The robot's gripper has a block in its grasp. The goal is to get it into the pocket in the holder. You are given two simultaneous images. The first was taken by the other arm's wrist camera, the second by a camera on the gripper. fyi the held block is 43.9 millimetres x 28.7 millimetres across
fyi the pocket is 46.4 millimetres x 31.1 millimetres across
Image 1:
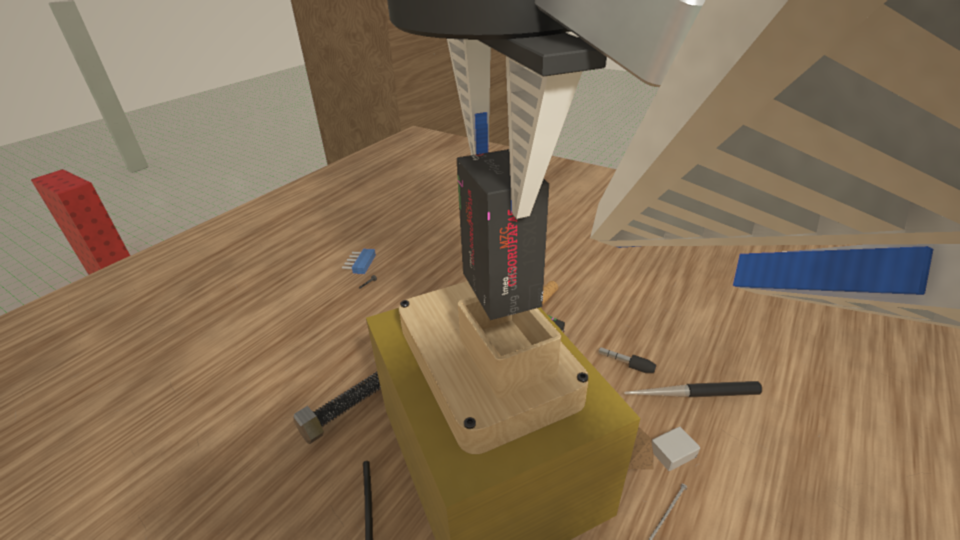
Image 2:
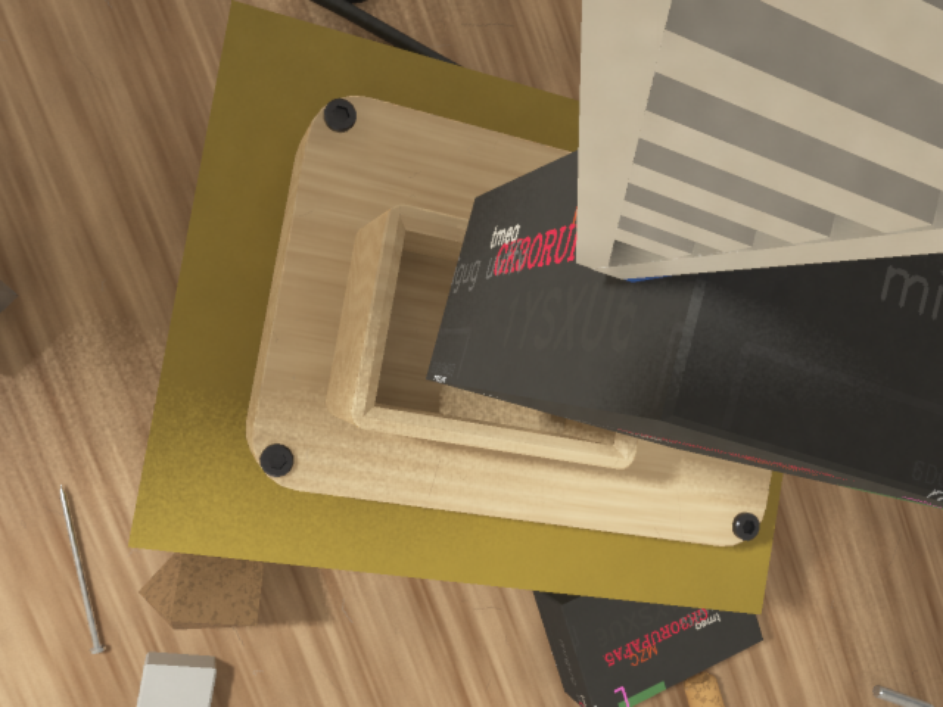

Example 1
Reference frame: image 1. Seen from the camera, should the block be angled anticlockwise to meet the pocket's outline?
Yes

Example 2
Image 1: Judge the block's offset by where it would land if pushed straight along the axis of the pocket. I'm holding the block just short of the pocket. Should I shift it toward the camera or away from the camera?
I should shift it toward the camera.

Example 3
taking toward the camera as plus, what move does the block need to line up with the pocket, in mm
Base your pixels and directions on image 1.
+0.9 mm

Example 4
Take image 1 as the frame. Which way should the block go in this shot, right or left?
It should go right.
